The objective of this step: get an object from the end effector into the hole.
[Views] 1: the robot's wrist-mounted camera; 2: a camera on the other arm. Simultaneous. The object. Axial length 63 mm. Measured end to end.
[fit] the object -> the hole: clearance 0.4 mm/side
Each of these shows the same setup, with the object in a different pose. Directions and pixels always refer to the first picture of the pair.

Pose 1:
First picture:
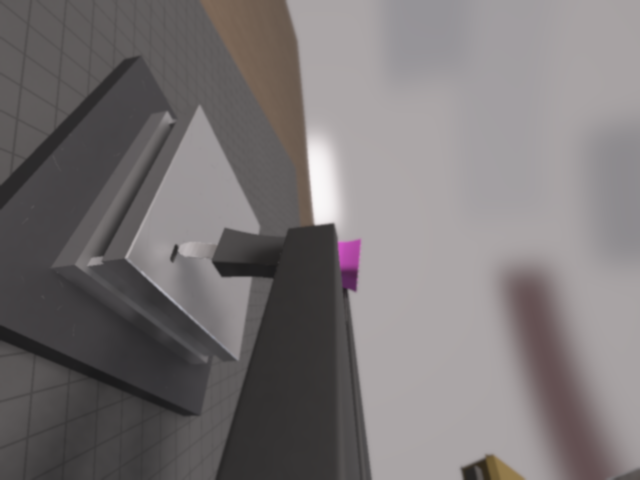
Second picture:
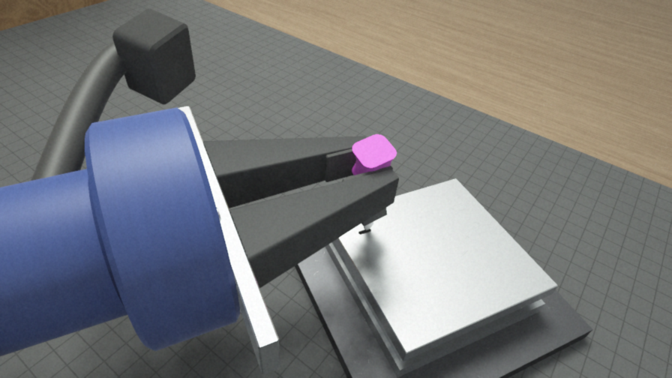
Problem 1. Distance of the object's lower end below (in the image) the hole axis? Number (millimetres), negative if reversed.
-1.5
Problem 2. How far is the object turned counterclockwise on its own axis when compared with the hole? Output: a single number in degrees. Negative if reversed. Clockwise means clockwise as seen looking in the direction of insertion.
+4
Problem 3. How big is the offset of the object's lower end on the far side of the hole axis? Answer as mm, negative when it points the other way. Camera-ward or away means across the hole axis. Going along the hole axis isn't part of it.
+1.4
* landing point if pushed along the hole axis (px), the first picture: x=176, y=248

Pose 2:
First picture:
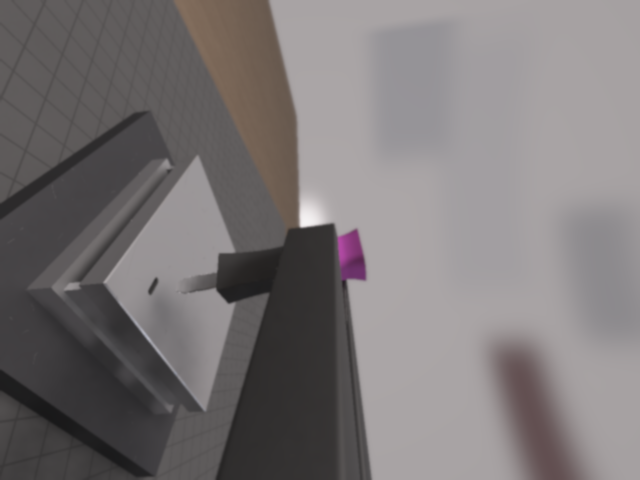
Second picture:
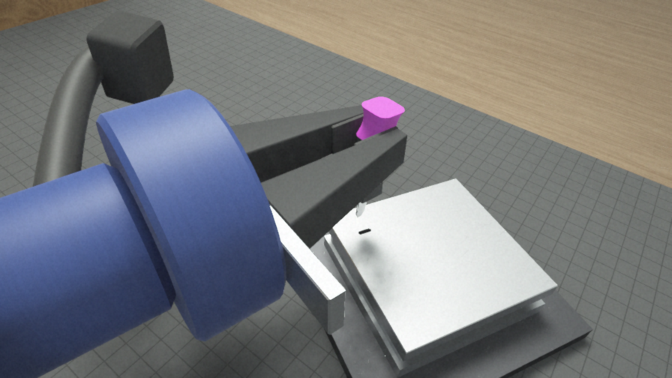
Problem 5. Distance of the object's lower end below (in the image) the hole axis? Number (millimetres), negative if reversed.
+1.0
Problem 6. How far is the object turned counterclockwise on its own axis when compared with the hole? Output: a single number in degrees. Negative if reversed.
+17
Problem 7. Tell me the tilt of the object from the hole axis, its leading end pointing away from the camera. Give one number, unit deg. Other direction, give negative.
-2
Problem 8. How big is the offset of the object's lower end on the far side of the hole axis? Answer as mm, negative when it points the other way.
-4.0
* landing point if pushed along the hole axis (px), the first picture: x=146, y=289

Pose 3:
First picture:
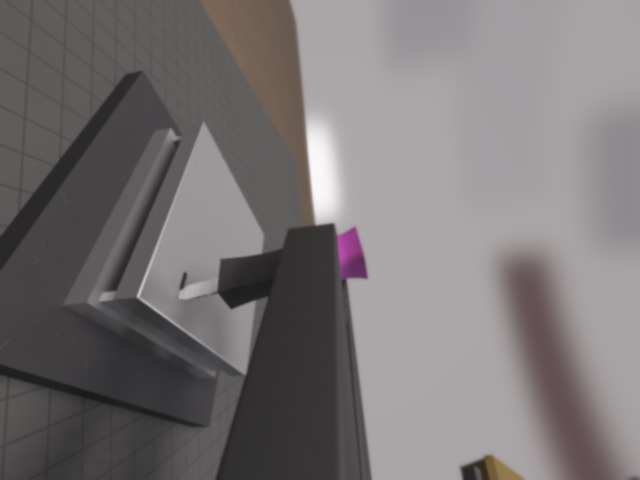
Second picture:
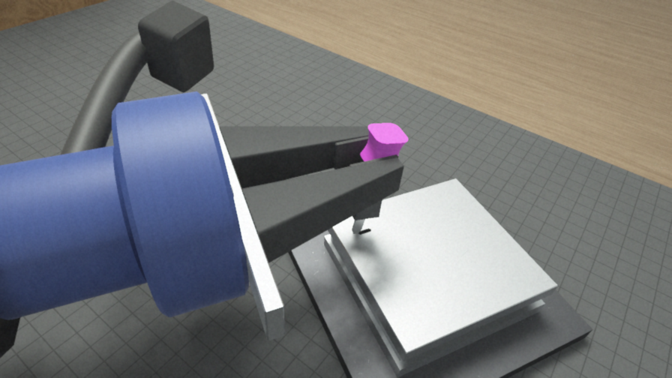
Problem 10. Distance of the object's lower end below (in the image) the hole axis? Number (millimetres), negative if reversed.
+4.4
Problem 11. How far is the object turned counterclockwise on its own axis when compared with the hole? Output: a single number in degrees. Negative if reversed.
-4
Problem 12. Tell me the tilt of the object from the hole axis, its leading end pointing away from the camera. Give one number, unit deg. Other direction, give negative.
-5
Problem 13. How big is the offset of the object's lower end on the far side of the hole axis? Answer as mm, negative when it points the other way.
-3.1
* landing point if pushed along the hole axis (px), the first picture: x=178, y=294
